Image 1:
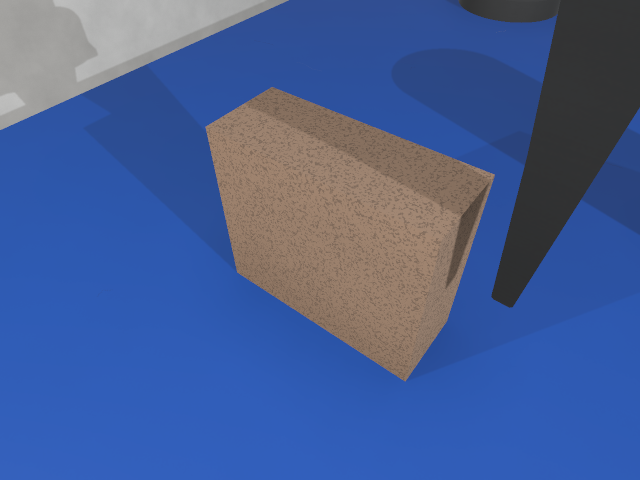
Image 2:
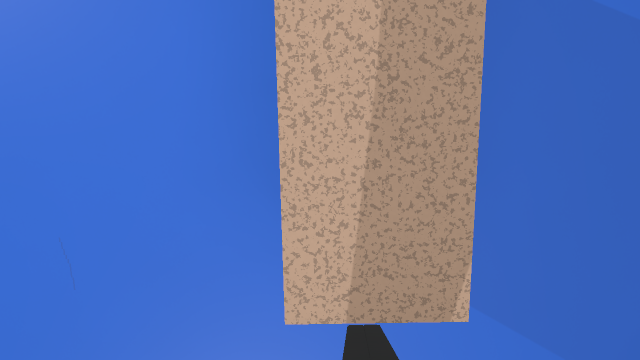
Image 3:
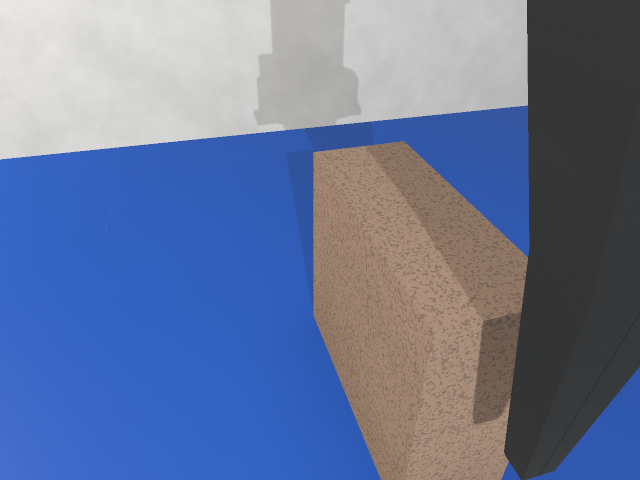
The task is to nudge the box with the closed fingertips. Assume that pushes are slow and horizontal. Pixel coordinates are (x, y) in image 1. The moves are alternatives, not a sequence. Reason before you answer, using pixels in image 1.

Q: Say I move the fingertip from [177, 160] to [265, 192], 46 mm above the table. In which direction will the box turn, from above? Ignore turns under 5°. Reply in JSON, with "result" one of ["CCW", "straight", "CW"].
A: Center of mass: [338, 234]
The line of the push goes through the center of mass.
That leaves almost no lever to turn it.
Answer: {"result": "straight"}

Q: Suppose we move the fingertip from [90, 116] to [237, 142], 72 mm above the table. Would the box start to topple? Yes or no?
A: Center of mass: [338, 234]
The push is 72 mm up, and the edge of the base is 46 mm past the center of mass.
Tipping takes table friction over about 0.6, and most tables have less.
Answer: No

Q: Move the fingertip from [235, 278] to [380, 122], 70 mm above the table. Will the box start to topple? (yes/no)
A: Center of mass: [338, 234]
The push is 70 mm up, and the edge of the base is 17 mm past the center of mass.
Tipping takes table friction over about 0.2, and most tables have more.
Answer: yes

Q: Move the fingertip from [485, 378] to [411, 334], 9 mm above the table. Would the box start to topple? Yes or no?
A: Center of mass: [338, 234]
The push is 9 mm up, and the edge of the base is 44 mm past the center of mass.
Tipping takes table friction over about 4.9, and most tables have less.
Answer: No

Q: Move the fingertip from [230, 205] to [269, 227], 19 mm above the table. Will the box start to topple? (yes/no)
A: Center of mass: [338, 234]
The push is 19 mm up, and the edge of the base is 44 mm past the center of mass.
Tipping takes table friction over about 2.3, and most tables have less.
Answer: no

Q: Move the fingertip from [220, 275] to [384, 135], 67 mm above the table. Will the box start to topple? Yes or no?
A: Center of mass: [338, 234]
The push is 67 mm up, and the edge of the base is 17 mm past the center of mass.
Tipping takes table friction over about 0.3, and most tables have more.
Answer: Yes
